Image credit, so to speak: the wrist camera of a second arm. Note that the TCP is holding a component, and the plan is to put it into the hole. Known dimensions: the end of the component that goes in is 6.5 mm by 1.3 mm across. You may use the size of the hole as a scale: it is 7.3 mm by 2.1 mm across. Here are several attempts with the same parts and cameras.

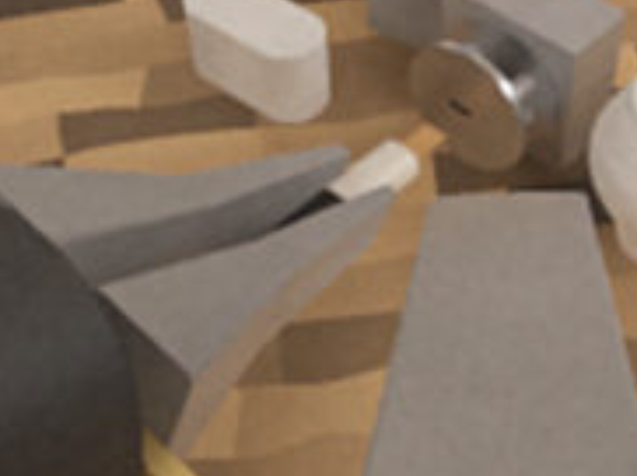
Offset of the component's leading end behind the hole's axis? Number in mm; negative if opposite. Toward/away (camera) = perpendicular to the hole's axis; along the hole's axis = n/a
6.1
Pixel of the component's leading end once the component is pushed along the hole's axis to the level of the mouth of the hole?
(451, 120)
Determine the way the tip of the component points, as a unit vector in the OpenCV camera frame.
[0.66, -0.59, 0.46]
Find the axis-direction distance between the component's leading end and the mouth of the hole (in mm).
5.5 mm

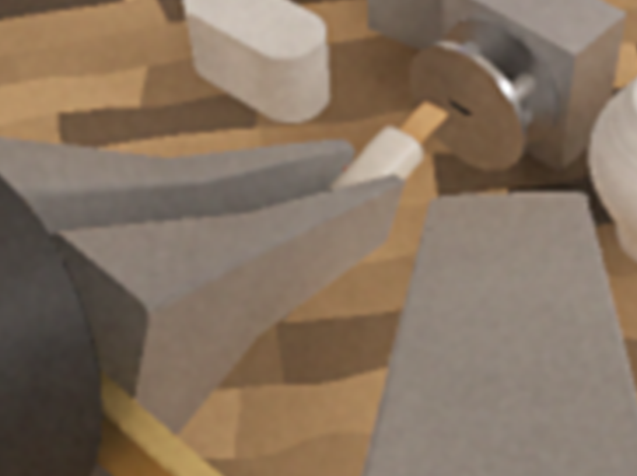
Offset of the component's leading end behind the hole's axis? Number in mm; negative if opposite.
-5.0
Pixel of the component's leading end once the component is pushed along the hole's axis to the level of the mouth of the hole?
(460, 90)
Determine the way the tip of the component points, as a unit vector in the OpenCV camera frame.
[0.60, -0.71, 0.37]
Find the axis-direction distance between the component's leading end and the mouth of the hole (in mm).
8.6 mm

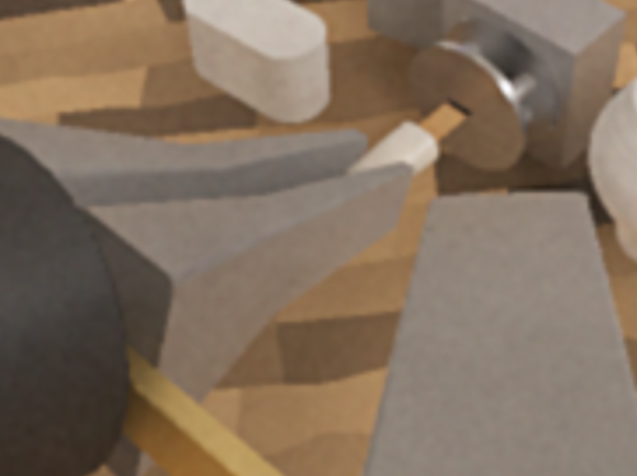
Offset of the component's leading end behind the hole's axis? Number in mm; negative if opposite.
0.0
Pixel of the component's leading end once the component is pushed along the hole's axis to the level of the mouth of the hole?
(460, 108)
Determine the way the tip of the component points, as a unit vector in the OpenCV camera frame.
[0.66, -0.62, 0.42]
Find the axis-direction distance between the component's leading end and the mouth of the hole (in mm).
1.7 mm

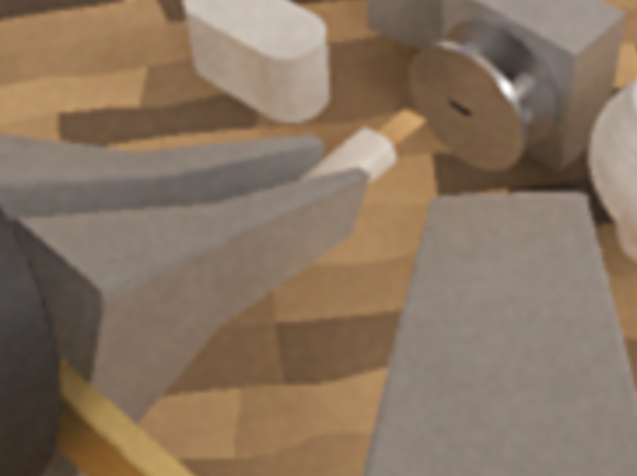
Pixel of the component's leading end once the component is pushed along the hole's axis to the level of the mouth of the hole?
(447, 91)
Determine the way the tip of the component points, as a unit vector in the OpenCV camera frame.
[0.66, -0.62, 0.42]
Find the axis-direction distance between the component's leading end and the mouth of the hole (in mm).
11.5 mm

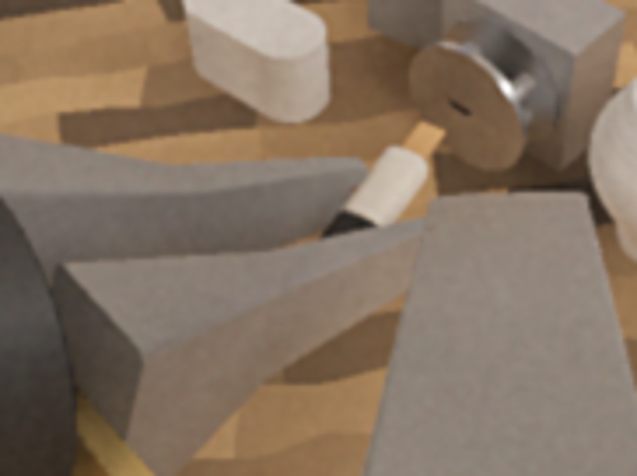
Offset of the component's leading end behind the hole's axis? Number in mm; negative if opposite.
-3.4
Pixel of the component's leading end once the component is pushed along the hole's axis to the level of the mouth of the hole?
(465, 102)
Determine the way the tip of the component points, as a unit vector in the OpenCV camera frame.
[0.48, -0.72, 0.50]
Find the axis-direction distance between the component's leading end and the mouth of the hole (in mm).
11.6 mm

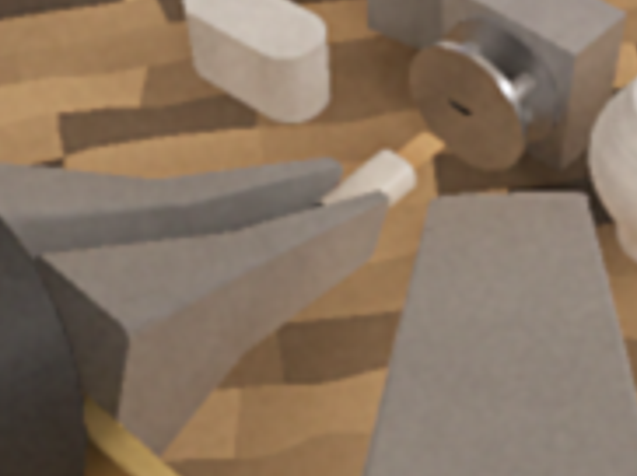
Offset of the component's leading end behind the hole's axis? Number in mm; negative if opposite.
-1.3
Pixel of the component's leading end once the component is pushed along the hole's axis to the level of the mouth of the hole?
(467, 113)
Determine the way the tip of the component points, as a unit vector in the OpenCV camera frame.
[0.67, -0.61, 0.43]
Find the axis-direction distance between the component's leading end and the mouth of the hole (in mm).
11.9 mm

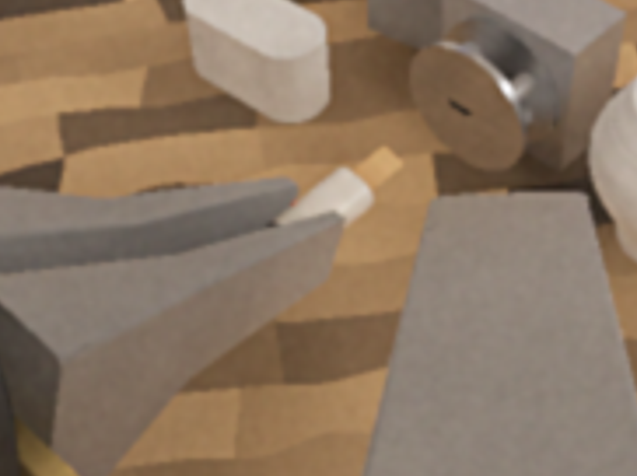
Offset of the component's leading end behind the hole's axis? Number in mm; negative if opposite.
-1.8
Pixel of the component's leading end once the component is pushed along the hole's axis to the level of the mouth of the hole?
(460, 102)
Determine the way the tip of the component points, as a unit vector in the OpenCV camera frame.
[0.66, -0.62, 0.42]
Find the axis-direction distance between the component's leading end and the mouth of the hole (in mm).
23.8 mm

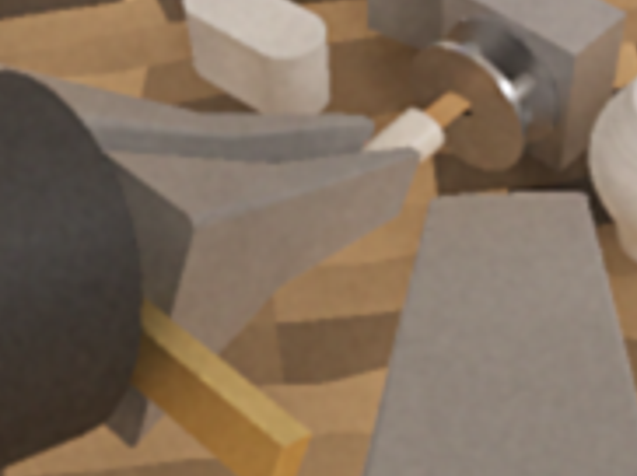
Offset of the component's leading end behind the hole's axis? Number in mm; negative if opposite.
-2.9
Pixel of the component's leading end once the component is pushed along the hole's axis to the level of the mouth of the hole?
(461, 99)
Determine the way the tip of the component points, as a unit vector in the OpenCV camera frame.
[0.66, -0.62, 0.42]
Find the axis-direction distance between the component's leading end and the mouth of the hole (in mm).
0.1 mm
